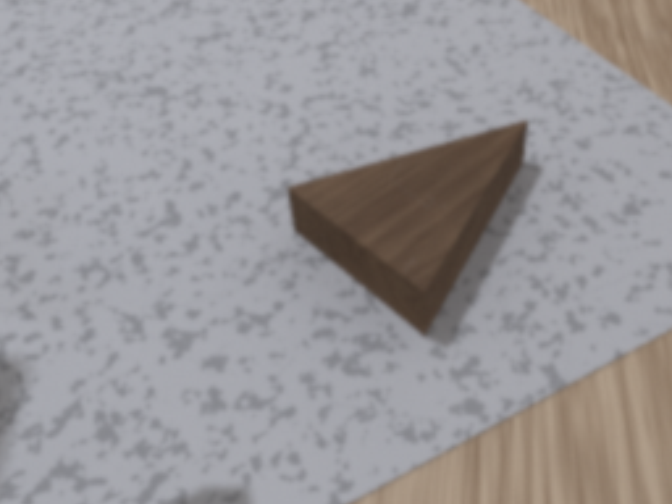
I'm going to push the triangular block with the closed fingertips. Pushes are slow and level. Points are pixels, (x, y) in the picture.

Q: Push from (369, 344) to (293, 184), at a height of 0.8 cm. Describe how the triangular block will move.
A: It slides, and turns clockwise by about 15° (seen from above).
